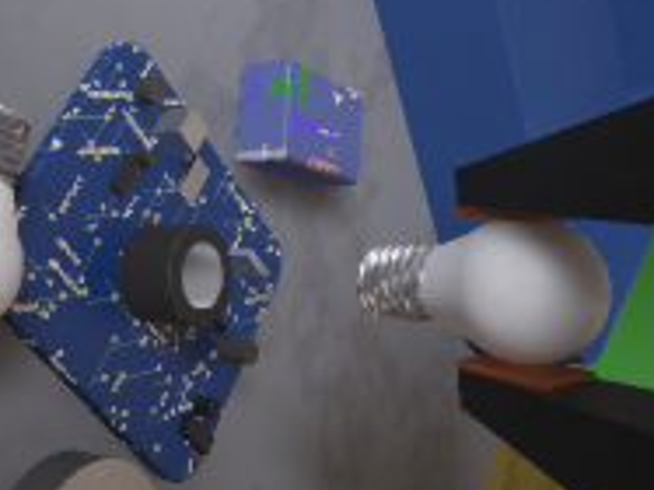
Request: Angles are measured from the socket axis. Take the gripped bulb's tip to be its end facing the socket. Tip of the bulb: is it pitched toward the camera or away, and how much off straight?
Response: Away, 7.2°

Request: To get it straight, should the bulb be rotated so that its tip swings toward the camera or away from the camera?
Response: Toward the camera

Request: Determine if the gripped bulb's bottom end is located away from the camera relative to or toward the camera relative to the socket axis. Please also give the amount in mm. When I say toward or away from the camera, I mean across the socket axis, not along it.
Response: 1.2 mm toward

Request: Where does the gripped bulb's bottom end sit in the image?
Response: (376, 282)

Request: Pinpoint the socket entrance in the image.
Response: (202, 275)

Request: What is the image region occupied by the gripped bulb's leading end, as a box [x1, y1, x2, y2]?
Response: [355, 247, 397, 317]

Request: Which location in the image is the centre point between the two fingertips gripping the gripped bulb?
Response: (480, 284)

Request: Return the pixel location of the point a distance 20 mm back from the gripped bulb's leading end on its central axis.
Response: (490, 286)

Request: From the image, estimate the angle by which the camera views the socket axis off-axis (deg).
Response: 52.5

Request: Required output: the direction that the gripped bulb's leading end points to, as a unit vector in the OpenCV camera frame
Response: [-0.64, 0.08, 0.77]

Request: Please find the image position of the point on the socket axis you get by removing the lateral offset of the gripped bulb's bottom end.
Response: (380, 282)

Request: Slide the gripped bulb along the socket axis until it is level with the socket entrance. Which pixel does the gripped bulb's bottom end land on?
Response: (198, 275)
